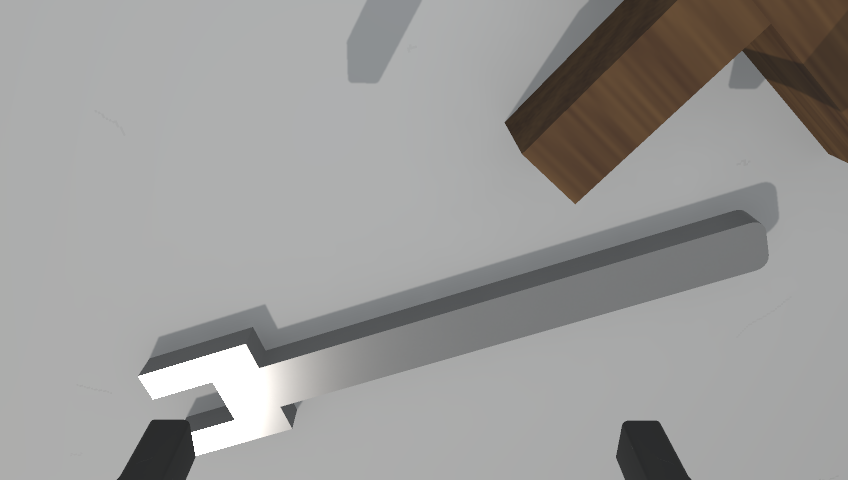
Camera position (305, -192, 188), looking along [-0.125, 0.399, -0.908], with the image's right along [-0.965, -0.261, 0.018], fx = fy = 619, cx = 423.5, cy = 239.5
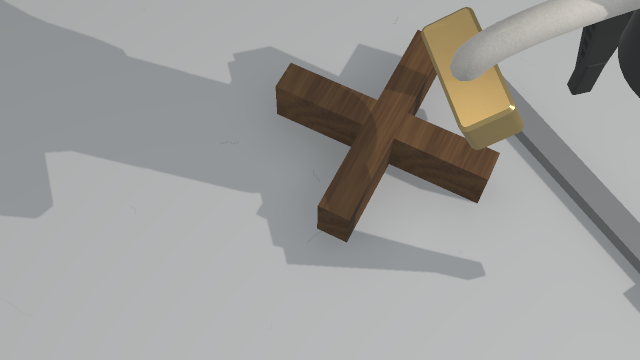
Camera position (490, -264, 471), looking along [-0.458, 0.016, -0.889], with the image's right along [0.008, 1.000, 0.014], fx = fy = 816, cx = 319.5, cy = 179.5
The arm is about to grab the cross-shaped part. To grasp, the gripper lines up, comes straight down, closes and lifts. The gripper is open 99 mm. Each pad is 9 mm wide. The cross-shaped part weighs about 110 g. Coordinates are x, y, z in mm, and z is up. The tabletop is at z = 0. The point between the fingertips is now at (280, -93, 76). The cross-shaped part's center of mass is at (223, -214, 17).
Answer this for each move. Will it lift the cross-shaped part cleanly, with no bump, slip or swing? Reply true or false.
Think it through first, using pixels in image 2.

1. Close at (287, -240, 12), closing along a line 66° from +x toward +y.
Open fingertips: (272, 196) and (420, 257)
Their height above the table: 12 mm
Way in: clear.
The fingers overlap it by 21 mm from their tips.
Width at the pads: 20 mm
Once gripped, the pads press on it head-on.
Weight: about 110 g
Center of mass: (383, 132), 71 mm horizontally from the middle of where it's gripped
The pads can hold that.
Answer: true
